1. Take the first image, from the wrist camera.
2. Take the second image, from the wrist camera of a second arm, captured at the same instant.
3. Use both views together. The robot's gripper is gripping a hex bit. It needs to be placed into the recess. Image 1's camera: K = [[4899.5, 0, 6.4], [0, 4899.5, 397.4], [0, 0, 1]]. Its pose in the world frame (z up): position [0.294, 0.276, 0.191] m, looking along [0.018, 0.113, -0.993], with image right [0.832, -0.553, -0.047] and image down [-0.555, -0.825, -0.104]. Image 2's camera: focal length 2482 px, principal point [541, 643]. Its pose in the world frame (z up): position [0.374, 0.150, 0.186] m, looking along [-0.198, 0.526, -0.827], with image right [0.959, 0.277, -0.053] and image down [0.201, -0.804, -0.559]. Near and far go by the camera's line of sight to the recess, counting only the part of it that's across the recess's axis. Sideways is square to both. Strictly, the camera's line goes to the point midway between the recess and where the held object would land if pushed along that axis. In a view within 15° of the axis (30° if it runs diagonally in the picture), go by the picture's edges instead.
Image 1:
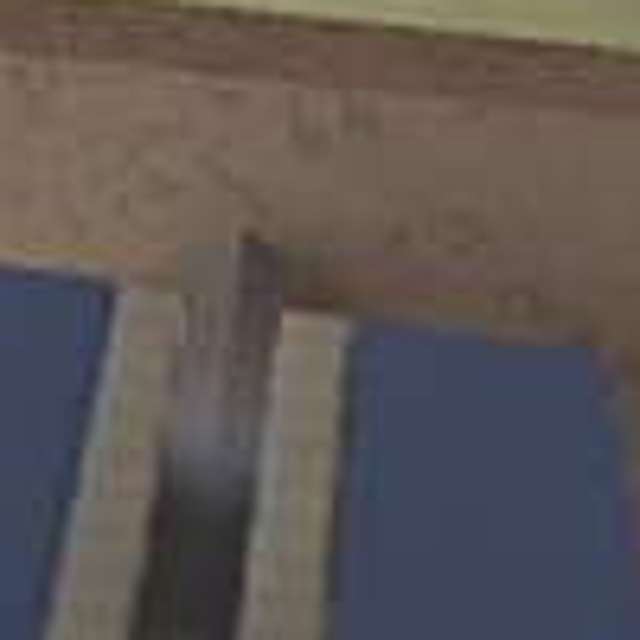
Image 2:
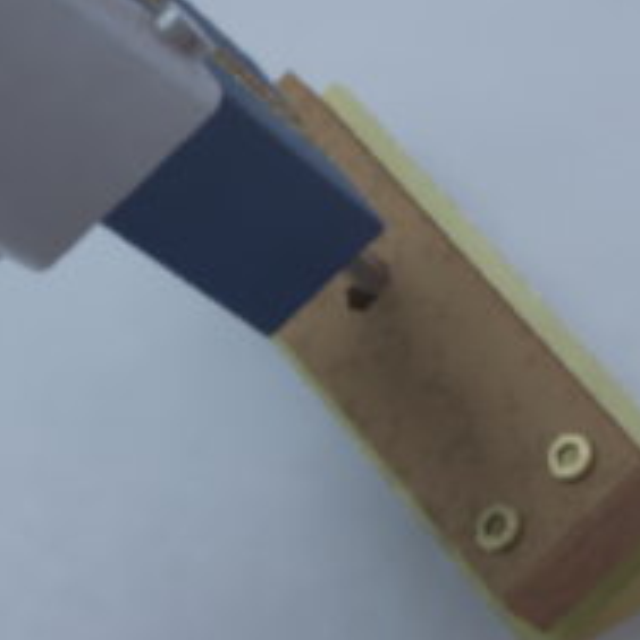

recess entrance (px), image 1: [231, 319]
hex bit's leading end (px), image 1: [239, 271]
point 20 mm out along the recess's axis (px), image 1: [199, 533]
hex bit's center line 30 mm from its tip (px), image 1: [189, 605]
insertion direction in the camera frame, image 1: [0.09, -0.36, 0.93]
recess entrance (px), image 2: [362, 294]
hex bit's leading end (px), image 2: [377, 279]
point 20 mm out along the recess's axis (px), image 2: [248, 203]
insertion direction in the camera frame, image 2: [0.43, 0.27, 0.86]
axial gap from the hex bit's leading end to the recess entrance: 0.0001 m
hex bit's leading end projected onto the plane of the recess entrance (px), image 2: [377, 280]
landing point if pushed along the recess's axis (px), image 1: [239, 270]
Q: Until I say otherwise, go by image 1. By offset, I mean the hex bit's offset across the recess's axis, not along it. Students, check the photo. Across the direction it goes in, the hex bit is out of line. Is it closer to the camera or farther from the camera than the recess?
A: Closer
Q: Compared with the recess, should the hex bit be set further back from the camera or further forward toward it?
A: Further back
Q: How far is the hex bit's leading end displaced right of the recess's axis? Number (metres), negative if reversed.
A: 0.0000
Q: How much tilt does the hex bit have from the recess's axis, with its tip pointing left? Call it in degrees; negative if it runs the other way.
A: 0
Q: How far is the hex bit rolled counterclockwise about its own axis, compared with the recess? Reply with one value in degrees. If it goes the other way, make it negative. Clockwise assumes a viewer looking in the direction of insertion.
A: -2
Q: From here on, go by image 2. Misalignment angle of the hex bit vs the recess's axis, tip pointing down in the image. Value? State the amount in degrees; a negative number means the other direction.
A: 0
